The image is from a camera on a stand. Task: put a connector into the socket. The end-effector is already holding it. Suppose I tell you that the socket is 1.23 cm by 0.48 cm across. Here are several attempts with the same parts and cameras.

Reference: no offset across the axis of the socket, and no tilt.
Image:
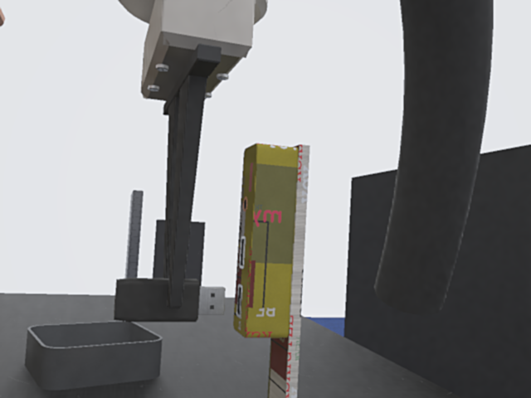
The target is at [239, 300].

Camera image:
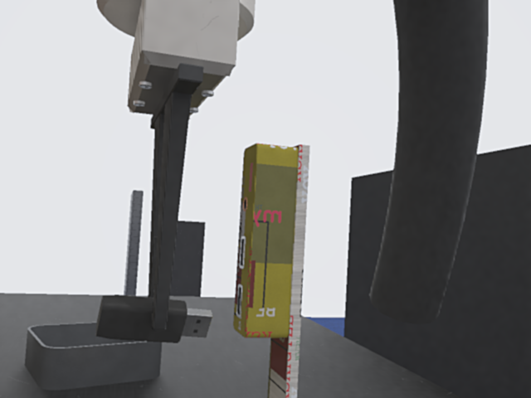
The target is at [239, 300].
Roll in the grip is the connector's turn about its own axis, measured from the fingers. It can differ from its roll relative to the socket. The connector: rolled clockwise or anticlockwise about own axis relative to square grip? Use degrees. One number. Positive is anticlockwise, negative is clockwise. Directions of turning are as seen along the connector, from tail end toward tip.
-27
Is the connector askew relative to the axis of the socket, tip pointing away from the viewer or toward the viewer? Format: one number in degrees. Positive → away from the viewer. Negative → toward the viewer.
4
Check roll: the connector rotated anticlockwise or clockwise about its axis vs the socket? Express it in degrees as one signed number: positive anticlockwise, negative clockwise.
-27
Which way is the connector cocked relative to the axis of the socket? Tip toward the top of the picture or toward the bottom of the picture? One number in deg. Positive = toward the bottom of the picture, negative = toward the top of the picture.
4
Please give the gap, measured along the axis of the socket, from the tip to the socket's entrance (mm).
14

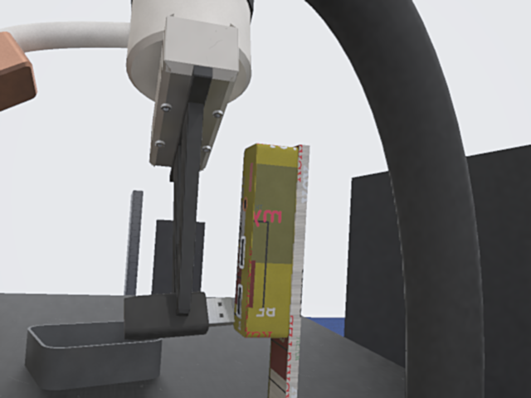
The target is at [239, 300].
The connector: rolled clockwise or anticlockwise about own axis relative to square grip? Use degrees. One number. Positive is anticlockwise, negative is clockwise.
8
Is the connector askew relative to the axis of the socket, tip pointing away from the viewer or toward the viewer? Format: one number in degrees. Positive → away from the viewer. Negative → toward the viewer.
-1
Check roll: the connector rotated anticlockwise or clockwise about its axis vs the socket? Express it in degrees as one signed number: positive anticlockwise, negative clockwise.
31
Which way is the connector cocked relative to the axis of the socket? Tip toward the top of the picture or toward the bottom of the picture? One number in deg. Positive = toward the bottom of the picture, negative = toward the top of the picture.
-4
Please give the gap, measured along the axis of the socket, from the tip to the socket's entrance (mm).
3
